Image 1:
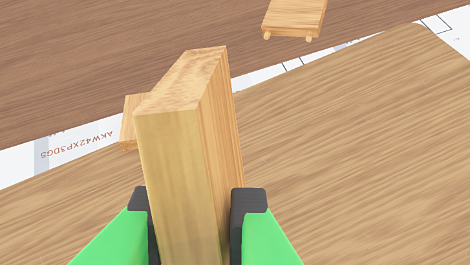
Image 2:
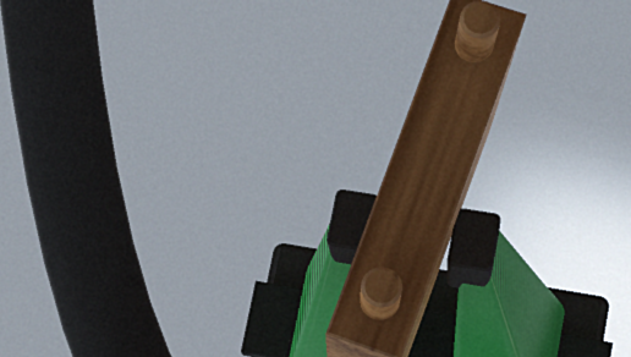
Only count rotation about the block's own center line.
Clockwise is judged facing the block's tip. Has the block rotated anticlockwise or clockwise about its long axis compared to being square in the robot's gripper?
clockwise
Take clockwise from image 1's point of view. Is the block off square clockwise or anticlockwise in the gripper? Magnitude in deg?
anticlockwise, 9.1 degrees
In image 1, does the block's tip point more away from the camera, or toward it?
away
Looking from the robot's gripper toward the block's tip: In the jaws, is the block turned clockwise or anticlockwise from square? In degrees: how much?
anticlockwise, 9.1 degrees
